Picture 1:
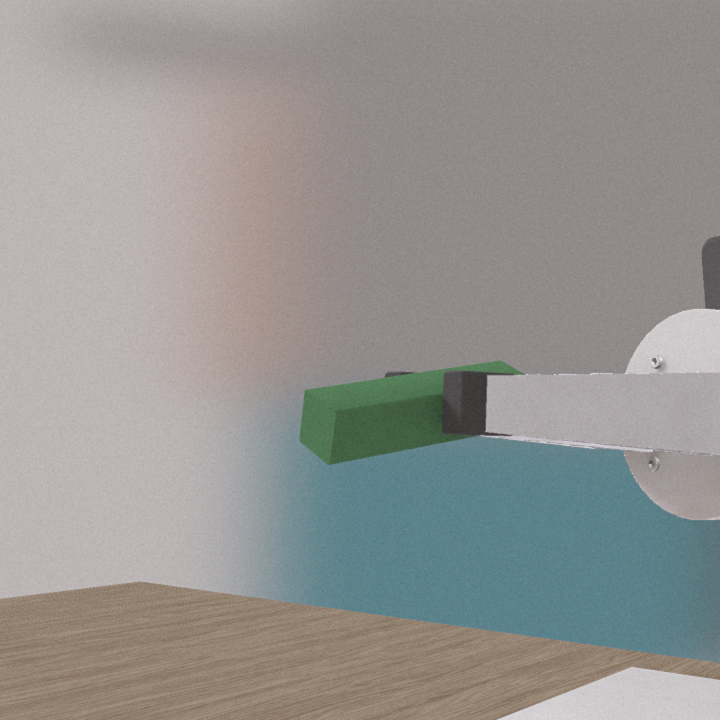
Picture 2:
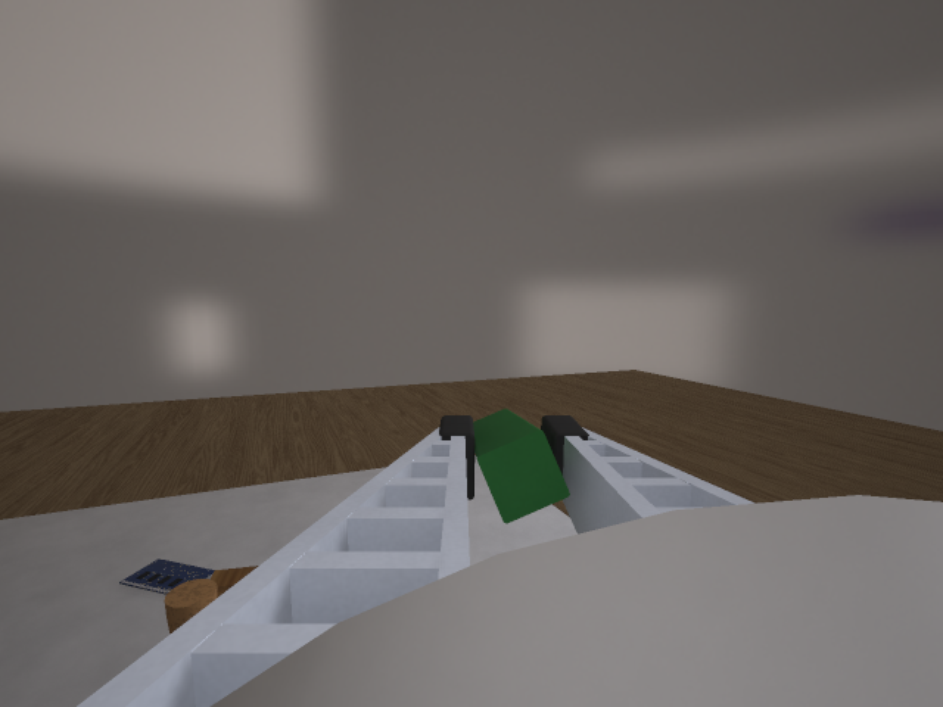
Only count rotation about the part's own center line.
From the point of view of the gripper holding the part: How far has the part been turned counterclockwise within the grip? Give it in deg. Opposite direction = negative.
+23
